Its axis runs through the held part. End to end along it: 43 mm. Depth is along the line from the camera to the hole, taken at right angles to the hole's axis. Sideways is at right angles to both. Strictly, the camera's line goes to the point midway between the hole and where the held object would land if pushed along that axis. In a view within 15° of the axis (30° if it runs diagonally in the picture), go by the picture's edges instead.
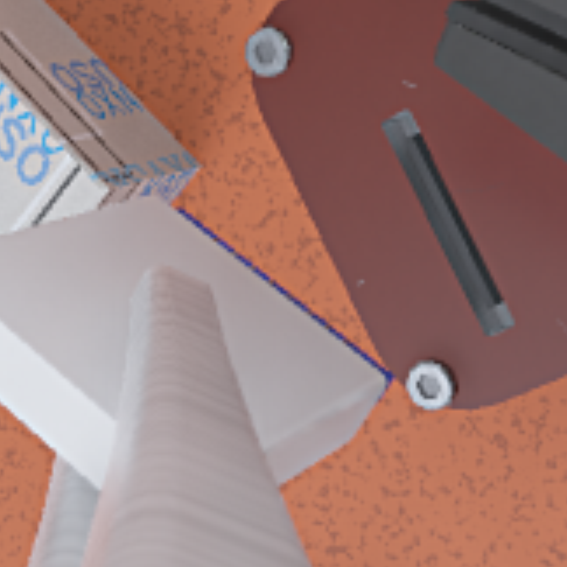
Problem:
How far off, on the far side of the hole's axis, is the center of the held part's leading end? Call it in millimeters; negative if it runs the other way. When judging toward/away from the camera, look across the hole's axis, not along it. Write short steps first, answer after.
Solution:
Leading end at (275, 302), hole at (447, 222)
Gap along the axis ≈ 41.8 mm
Pushed straight in, it lands at (424, 239)
Its miss has a component of 27.9 px to the far side
Scale that way ≈ 7.38 px/mm
Offset = 27.9 / 7.38 = 3.8 mm
Final answer: 3.8
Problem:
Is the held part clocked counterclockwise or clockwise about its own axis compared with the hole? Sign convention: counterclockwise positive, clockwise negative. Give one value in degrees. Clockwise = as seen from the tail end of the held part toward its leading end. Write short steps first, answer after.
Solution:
Across its leading end, its midline runs from (171, 219) to (386, 390)
Matched to the hole, that would run from (215, 176) to (337, 432)
So it's rolled about 29° counterclockwise
Final answer: 29
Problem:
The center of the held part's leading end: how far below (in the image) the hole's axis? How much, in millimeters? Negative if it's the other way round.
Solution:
0.8
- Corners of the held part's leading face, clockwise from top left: (179, 205), (396, 376), (376, 405), (163, 234)
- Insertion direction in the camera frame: [0.52, -0.14, 0.85]
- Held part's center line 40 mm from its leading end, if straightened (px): (65, 392)
